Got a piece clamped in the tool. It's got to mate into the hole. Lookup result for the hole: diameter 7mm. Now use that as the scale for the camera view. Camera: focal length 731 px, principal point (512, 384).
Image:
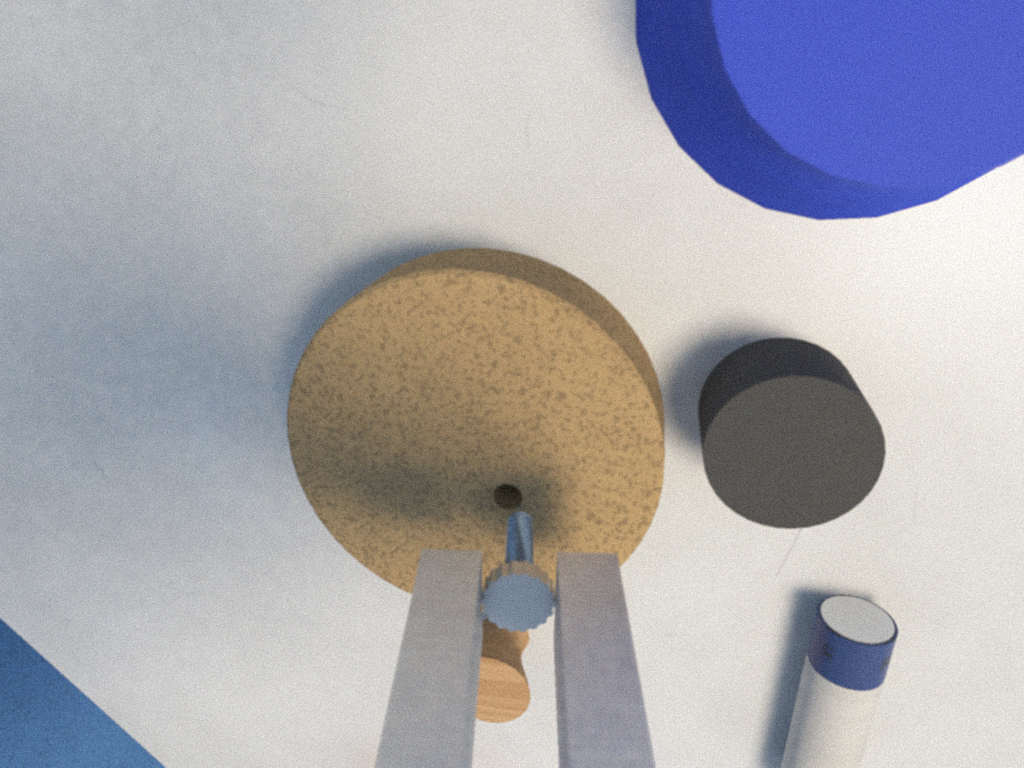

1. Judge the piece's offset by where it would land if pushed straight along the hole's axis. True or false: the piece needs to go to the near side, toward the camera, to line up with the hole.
True
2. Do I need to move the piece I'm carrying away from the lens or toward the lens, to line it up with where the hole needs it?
I need to move it toward the lens.
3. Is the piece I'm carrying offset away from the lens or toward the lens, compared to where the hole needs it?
It's offset away from the lens.
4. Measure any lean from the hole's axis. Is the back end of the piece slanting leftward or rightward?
It slants rightward.
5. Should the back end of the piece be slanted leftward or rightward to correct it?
It should be slanted leftward.
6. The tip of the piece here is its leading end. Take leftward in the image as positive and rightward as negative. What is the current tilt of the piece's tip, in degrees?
9°
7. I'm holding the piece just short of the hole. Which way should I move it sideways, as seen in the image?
Left.
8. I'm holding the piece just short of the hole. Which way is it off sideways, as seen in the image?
Right.
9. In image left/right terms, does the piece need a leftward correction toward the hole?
Yes
